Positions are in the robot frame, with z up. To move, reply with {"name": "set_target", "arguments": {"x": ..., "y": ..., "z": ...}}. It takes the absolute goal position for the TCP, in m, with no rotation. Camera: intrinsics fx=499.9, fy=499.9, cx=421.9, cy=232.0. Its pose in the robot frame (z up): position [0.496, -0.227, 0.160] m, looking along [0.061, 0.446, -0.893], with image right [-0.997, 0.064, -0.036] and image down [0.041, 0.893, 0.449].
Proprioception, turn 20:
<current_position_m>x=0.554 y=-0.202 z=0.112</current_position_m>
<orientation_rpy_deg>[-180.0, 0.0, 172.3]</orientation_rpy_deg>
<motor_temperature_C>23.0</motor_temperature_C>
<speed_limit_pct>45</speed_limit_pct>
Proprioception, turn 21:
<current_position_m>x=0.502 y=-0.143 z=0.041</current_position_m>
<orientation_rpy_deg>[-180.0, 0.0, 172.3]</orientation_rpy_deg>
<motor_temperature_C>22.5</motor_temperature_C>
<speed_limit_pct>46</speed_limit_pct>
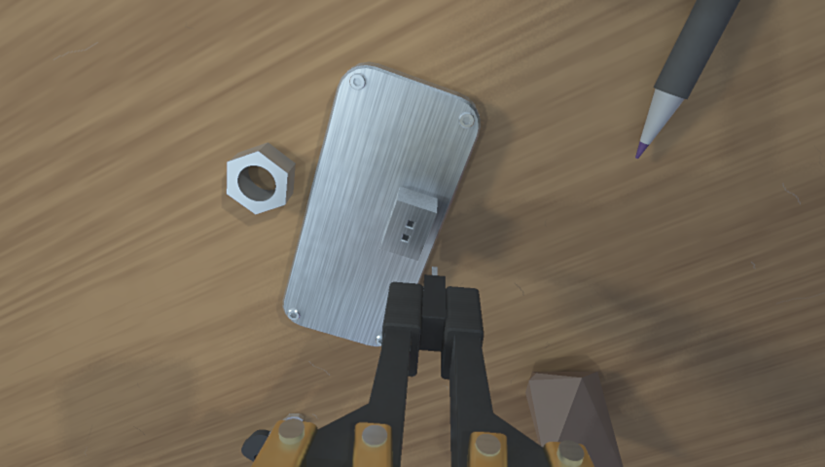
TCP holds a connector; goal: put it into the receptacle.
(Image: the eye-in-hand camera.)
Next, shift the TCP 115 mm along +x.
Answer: {"name": "set_target", "arguments": {"x": 0.617, "y": -0.143, "z": 0.041}}
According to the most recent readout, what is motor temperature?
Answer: 22.5 C
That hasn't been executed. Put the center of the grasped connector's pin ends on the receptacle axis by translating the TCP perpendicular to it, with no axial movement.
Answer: {"name": "set_target", "arguments": {"x": 0.510, "y": -0.155, "z": 0.041}}
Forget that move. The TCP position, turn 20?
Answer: x=0.554 y=-0.202 z=0.112
